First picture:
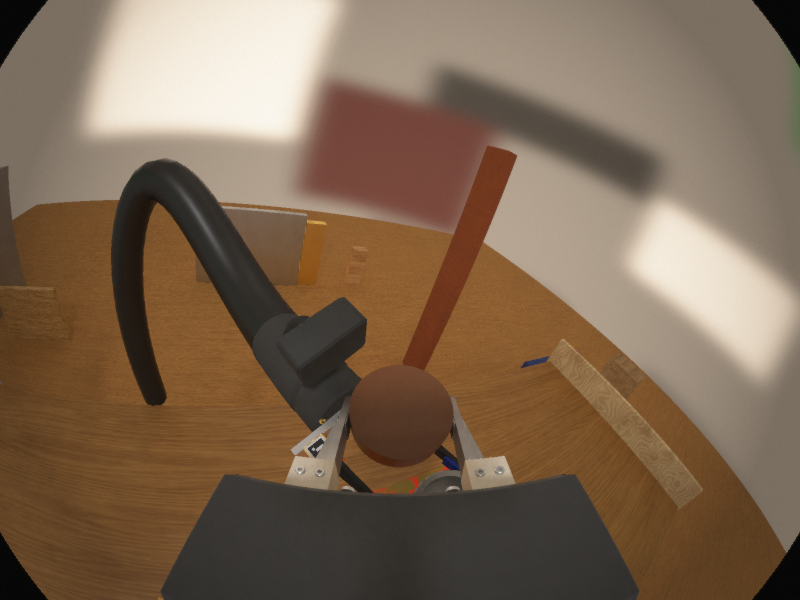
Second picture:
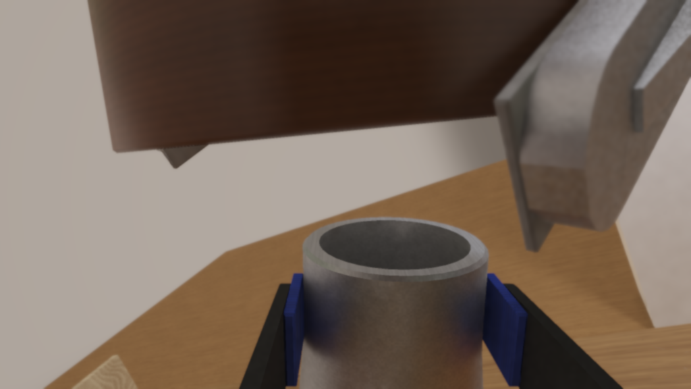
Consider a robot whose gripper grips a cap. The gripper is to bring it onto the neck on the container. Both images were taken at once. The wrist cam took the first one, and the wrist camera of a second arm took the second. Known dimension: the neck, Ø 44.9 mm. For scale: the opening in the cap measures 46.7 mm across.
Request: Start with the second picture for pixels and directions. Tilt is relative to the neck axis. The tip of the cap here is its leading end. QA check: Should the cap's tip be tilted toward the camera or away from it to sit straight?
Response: The tip should be tilted 4° away from the camera.
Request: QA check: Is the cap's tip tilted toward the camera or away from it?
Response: The tip is tilted 4° toward the camera.
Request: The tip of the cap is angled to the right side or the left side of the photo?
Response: It is angled to the right side.
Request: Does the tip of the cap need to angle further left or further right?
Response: Further left
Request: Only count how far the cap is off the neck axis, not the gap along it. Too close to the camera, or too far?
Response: Too close.
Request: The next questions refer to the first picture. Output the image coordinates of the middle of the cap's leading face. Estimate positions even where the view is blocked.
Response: [398, 422]
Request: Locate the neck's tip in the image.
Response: [450, 504]
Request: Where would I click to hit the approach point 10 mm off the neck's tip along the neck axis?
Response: [452, 503]
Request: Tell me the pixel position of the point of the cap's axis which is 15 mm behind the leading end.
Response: [401, 411]
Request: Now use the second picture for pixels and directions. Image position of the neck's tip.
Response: [393, 240]
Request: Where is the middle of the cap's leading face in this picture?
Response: [356, 129]
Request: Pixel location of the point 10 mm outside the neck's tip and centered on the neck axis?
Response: [394, 201]
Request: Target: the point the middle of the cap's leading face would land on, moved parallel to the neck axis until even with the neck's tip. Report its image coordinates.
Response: [354, 367]
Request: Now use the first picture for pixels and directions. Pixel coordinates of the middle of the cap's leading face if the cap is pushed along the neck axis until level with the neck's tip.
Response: [399, 438]
